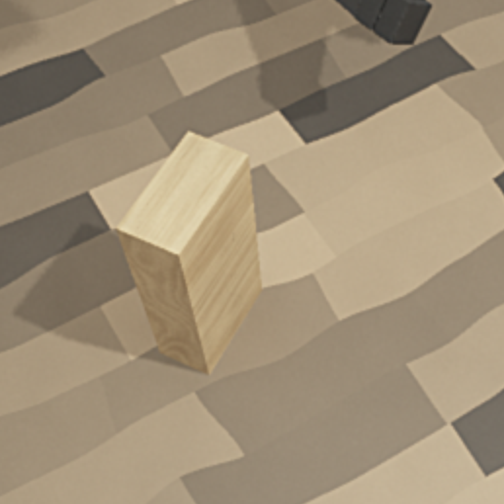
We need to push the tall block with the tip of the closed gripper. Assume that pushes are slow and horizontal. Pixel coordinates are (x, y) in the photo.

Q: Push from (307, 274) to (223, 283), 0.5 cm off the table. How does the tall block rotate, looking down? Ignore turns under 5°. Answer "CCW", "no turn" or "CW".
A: CCW
